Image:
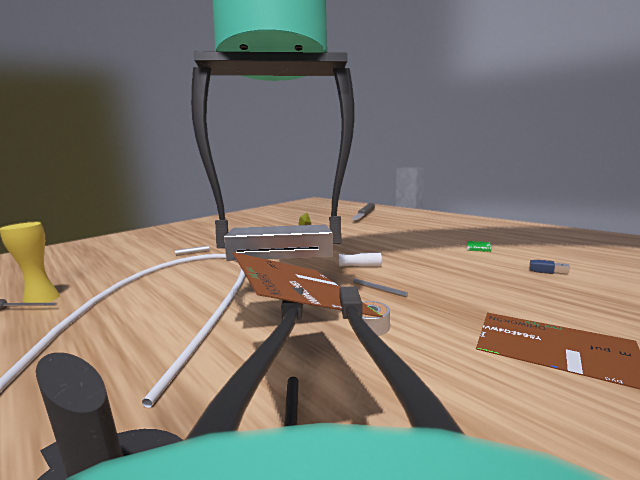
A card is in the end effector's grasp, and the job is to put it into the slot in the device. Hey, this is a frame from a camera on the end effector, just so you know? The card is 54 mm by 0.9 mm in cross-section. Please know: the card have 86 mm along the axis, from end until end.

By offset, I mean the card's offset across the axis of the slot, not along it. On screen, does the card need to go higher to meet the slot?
Yes

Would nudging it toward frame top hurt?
No

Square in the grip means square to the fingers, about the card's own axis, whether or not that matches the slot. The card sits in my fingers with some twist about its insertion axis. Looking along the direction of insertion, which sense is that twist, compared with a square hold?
Clockwise

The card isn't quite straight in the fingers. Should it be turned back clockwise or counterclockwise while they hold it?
It should be turned back counterclockwise, 18 degrees.

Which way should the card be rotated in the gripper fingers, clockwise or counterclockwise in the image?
Counterclockwise

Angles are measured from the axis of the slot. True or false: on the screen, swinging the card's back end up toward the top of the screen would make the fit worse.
True

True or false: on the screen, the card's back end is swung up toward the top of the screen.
True

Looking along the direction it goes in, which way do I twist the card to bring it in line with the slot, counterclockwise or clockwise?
Twist it 18° counterclockwise.

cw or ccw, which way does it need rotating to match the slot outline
ccw

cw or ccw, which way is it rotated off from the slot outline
cw

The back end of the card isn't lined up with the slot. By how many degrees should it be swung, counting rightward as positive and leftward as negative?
-14°

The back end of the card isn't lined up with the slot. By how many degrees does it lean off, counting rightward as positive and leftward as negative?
+14°

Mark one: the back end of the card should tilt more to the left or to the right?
left
